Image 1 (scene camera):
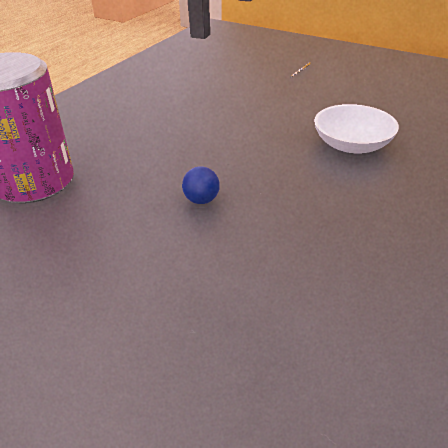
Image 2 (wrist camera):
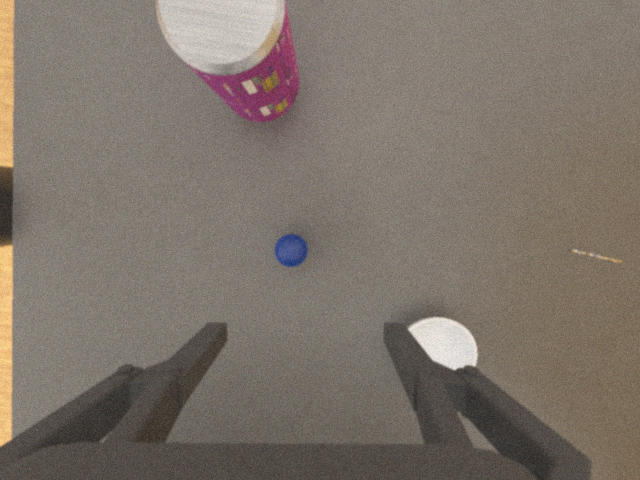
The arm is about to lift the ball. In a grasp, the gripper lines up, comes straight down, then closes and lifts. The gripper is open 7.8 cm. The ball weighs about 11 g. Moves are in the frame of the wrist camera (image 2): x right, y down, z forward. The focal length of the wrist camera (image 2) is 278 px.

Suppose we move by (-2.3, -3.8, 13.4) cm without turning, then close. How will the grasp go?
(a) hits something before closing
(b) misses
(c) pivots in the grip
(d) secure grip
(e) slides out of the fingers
d
